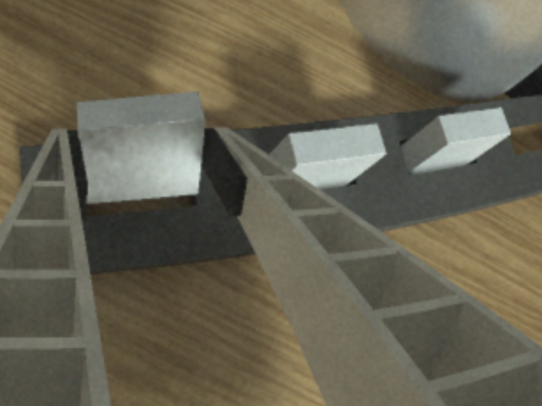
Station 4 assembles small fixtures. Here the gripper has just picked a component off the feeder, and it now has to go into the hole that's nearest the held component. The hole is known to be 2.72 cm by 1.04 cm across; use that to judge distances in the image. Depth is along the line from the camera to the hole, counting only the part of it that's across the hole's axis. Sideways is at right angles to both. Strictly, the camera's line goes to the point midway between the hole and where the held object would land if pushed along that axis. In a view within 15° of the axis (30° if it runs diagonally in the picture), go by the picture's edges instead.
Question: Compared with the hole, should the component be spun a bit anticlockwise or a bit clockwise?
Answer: anticlockwise
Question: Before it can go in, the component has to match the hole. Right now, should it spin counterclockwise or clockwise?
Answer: counterclockwise
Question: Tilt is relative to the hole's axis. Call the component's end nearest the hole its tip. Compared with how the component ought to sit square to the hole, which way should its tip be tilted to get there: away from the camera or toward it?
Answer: Away from the camera
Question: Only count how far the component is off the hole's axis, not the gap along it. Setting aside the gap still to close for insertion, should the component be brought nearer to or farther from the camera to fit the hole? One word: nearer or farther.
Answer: farther
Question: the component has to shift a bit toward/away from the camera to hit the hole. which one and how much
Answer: away, 1 mm
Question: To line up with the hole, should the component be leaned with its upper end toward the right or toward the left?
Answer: Its upper end should be leaned toward the right.
